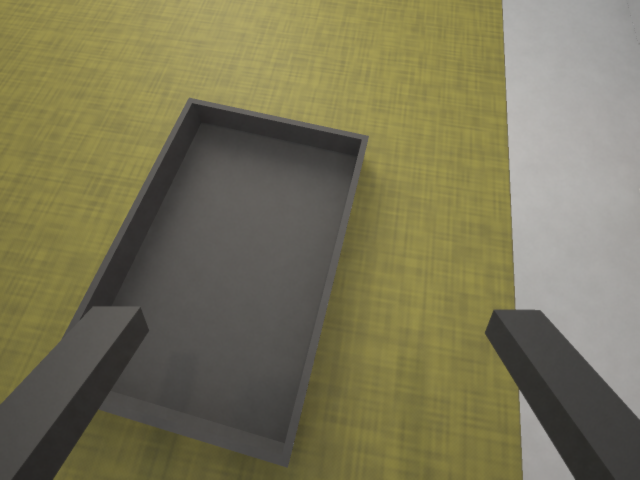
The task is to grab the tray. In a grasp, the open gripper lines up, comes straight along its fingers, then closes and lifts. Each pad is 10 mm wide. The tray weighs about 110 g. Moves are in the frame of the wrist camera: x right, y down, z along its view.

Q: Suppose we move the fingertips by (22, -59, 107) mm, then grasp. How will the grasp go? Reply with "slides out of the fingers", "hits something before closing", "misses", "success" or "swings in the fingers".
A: success

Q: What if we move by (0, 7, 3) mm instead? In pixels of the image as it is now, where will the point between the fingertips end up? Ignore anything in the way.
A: (318, 336)

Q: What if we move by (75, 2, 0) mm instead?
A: (560, 325)

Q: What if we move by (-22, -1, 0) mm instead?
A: (247, 315)

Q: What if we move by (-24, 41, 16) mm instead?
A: (252, 421)

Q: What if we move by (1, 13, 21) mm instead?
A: (321, 338)

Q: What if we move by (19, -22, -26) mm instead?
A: (401, 249)

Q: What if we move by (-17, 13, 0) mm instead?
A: (262, 358)

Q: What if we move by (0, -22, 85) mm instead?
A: (319, 243)
